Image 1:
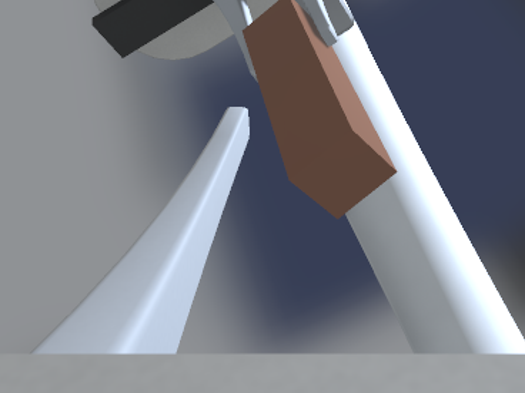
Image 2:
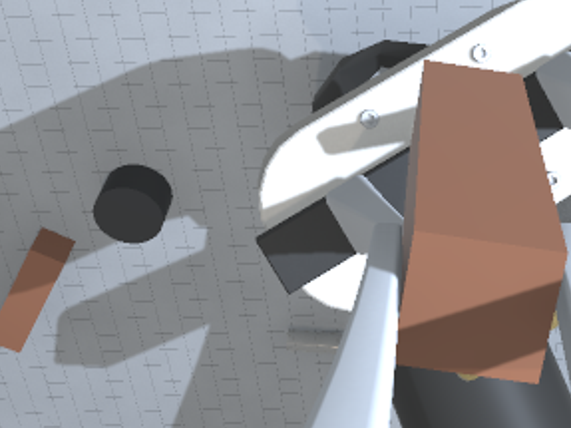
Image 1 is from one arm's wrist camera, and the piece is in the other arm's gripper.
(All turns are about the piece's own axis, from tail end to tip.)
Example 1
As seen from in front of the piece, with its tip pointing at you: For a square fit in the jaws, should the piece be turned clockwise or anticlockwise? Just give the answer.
clockwise
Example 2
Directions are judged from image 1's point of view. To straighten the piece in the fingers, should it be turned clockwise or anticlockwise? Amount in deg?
9° clockwise
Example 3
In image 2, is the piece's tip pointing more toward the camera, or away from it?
away
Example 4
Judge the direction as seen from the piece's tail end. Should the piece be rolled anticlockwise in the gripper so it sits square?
yes
